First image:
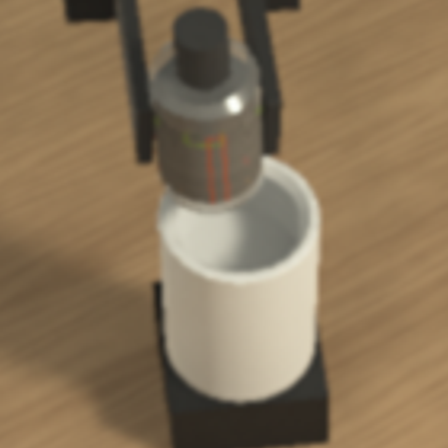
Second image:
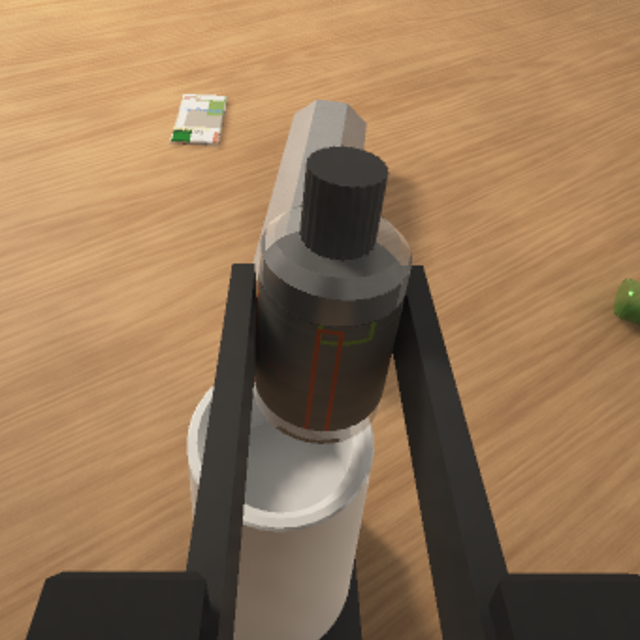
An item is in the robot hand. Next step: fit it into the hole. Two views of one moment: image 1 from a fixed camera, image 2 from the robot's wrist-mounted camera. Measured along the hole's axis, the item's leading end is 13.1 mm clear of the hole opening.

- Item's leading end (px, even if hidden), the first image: [211, 176]
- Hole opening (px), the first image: [239, 215]
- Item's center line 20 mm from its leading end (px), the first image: [206, 116]
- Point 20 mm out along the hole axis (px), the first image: [238, 158]
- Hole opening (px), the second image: [281, 432]
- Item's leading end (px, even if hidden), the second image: [316, 392]
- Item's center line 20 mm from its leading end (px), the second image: [327, 309]
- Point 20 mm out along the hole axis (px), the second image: [285, 359]
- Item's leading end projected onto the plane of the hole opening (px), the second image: [311, 438]
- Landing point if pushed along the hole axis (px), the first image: [212, 214]

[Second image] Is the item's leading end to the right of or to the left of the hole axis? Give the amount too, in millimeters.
5.9 mm right

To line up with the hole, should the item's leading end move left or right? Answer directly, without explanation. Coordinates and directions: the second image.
Left

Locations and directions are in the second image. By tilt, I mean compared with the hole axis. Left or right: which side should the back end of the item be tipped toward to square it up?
Left

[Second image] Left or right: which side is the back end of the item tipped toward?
Right

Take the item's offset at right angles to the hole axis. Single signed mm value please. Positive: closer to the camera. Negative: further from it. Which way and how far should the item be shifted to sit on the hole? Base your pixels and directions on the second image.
-0.7

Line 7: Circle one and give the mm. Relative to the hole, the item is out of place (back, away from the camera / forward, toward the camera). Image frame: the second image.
Forward, toward the camera, 0.7 mm

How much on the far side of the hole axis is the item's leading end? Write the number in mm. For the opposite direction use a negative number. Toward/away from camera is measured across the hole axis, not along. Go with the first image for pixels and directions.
0.4
